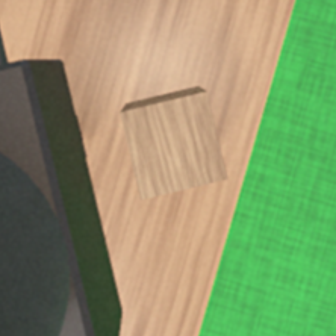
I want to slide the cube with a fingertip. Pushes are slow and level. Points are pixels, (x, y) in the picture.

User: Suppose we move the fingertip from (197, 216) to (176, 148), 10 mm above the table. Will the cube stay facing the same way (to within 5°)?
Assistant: Yes.
